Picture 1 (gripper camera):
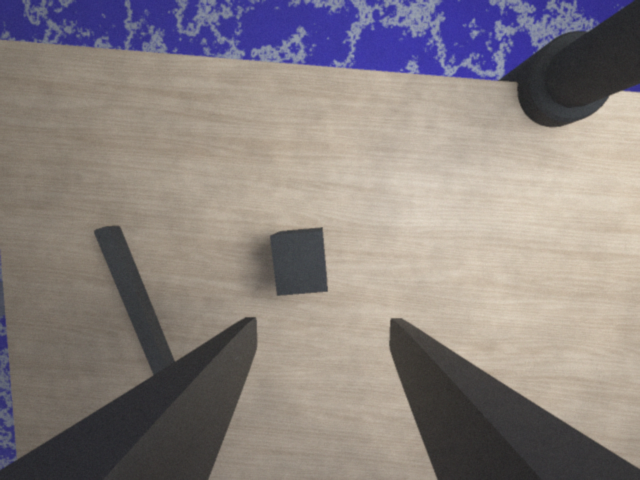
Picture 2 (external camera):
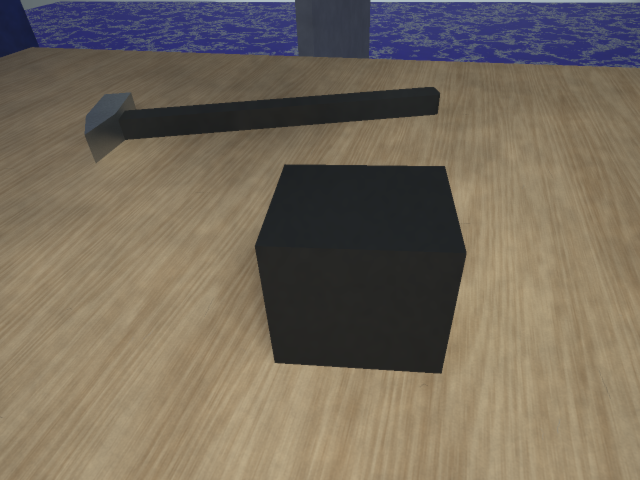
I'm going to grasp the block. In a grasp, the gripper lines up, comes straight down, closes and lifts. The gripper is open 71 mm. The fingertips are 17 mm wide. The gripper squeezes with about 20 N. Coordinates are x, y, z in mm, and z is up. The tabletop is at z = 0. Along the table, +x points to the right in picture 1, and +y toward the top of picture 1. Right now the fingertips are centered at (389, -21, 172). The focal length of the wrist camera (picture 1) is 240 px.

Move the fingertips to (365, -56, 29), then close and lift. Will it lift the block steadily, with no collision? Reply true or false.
false
